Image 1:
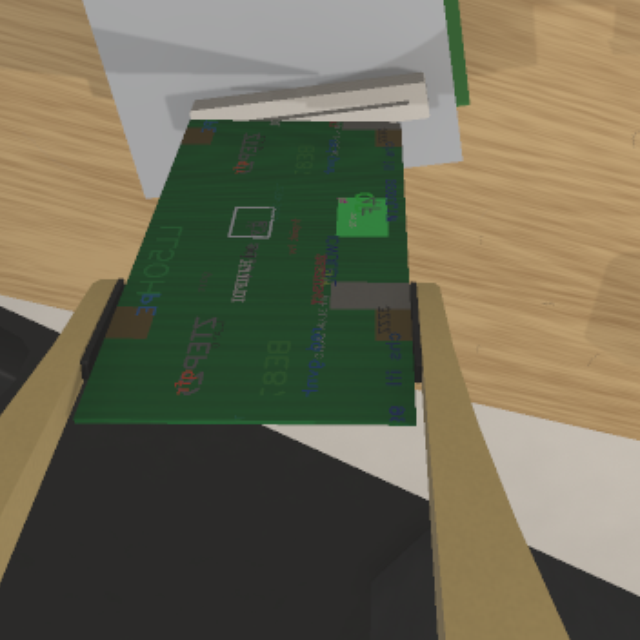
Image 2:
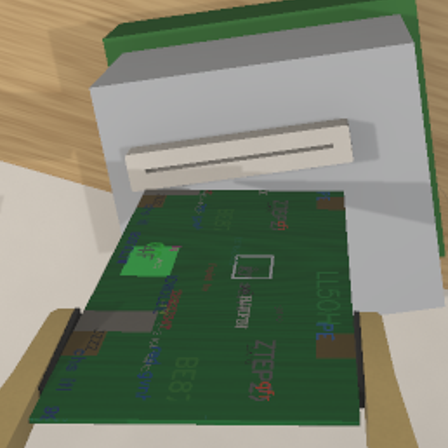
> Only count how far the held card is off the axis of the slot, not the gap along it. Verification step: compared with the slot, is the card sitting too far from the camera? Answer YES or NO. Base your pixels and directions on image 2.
YES

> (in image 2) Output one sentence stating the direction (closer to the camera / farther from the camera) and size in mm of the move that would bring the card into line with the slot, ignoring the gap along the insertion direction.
Move it 4.1 mm closer to the camera.

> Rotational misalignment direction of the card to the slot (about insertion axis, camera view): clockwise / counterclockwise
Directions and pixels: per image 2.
clockwise

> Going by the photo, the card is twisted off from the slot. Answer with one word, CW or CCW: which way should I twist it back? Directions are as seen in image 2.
CCW

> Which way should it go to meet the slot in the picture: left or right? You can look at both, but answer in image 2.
Left
